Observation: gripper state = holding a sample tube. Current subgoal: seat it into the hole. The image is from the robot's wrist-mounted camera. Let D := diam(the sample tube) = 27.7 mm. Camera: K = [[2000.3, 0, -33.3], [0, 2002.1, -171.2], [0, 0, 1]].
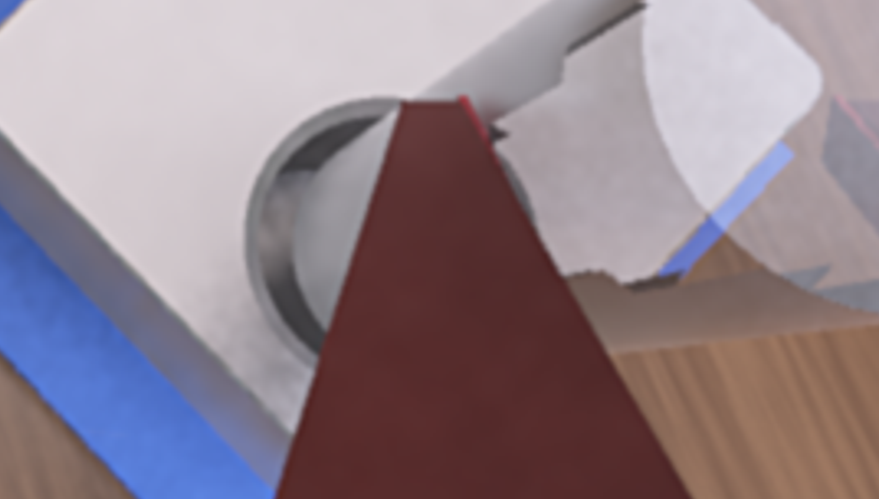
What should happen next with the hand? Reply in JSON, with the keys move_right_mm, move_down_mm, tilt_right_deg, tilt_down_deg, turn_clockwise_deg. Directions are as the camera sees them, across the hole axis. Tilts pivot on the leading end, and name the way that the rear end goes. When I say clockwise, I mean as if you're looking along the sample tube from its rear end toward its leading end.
{"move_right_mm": -0.4, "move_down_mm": -1.4, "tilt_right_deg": 0, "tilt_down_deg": 0, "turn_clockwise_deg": 0}
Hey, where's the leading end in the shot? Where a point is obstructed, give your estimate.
(410, 250)
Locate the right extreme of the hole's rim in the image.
(523, 245)
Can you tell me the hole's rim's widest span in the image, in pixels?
274 px
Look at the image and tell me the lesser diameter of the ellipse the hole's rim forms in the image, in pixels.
256 px
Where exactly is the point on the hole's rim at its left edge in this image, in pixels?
(260, 245)
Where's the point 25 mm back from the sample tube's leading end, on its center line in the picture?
(462, 230)
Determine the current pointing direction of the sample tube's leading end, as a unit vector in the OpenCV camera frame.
[0.00, 0.29, 0.96]
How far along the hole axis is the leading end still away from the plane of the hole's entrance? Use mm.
Unclear when looking along the axis: roughly 0 to 21 mm. A look from the side would help.
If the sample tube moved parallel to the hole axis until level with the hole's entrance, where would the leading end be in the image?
(396, 256)
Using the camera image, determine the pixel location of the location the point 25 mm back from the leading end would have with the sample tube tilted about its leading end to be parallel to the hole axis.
(461, 230)
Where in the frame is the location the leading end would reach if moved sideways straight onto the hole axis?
(406, 238)
